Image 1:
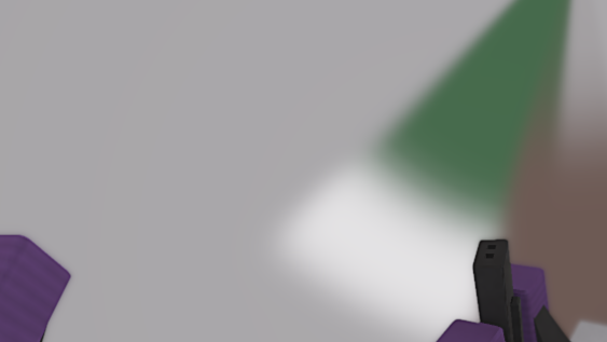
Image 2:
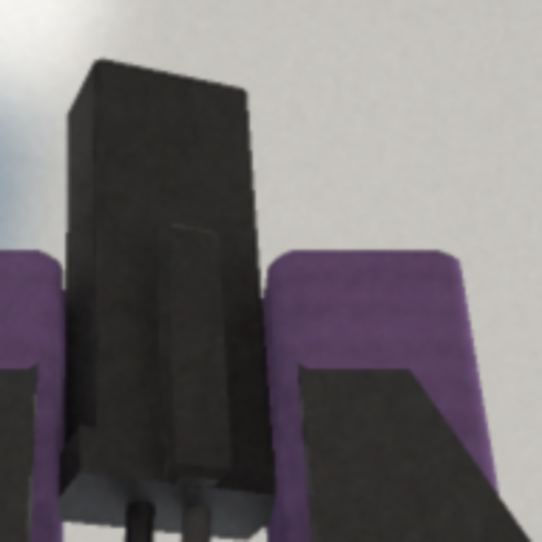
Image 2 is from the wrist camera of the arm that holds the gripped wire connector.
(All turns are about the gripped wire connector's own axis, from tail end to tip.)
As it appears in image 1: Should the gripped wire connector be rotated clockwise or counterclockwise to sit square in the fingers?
clockwise

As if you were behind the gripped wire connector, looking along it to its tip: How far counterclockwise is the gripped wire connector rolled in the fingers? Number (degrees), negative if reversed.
-19

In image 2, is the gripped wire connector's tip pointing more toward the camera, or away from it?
away
